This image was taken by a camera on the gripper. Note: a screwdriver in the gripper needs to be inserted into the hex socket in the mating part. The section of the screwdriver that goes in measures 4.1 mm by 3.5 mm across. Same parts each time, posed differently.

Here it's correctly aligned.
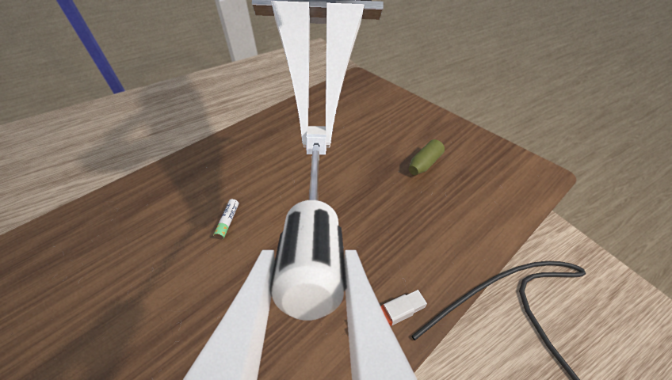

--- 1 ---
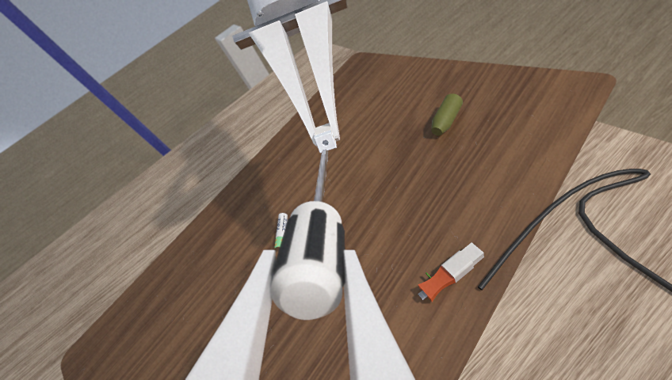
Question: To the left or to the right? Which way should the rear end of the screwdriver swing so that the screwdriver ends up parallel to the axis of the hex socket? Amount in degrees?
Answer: 3 degrees right

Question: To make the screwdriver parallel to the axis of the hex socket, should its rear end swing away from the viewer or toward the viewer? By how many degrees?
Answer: 2 degrees away

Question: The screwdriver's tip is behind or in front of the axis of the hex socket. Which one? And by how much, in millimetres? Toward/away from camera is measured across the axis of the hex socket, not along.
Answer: 2 mm in front
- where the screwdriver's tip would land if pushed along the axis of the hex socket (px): (324, 140)

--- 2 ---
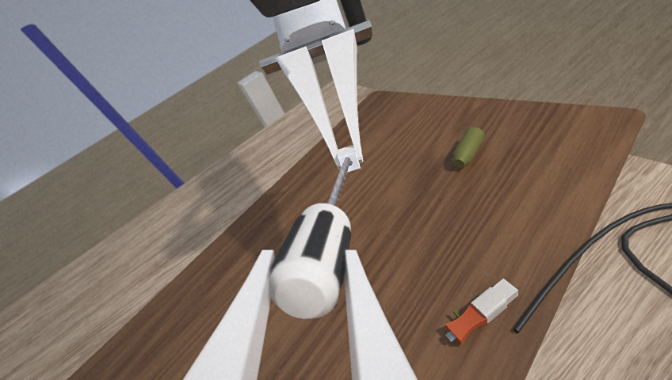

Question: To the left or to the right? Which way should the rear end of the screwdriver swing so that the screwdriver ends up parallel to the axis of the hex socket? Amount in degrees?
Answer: 8 degrees right

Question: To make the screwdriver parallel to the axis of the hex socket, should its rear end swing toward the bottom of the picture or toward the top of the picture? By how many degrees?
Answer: 3 degrees up

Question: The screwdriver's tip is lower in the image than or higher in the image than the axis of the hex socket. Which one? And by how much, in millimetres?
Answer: 5 mm higher
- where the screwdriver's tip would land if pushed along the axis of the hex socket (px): (347, 156)

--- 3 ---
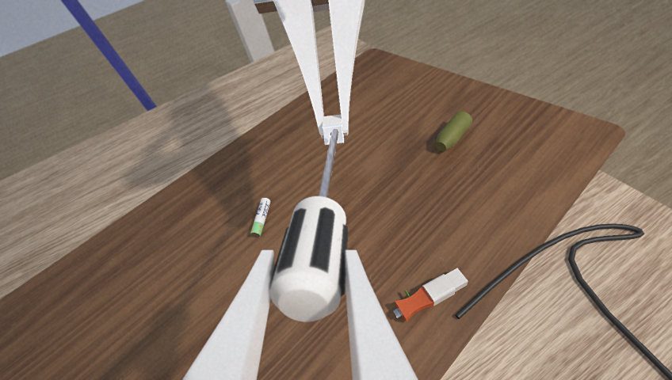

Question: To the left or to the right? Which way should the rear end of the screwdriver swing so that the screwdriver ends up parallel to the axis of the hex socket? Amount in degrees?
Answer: 4 degrees right

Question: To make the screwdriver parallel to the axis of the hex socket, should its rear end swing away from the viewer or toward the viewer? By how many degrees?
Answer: 4 degrees toward

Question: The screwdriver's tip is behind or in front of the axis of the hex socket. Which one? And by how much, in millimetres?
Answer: 4 mm in front
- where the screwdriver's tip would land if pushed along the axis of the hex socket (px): (335, 128)

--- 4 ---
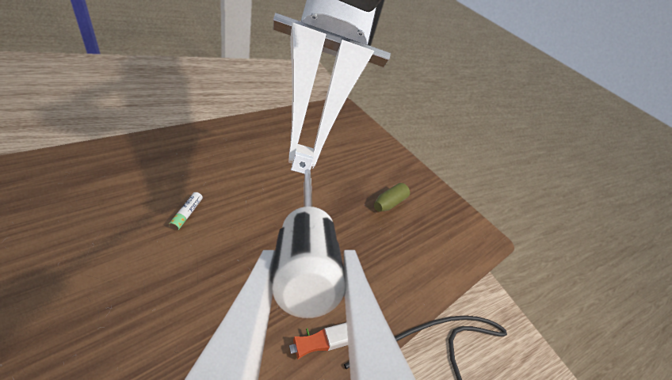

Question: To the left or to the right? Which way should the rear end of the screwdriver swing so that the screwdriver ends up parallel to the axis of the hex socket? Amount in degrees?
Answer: 1 degree left

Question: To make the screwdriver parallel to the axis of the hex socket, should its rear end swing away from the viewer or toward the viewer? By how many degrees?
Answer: 6 degrees away

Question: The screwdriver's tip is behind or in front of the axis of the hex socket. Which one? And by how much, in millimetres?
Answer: 1 mm behind
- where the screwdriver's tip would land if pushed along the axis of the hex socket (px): (307, 167)
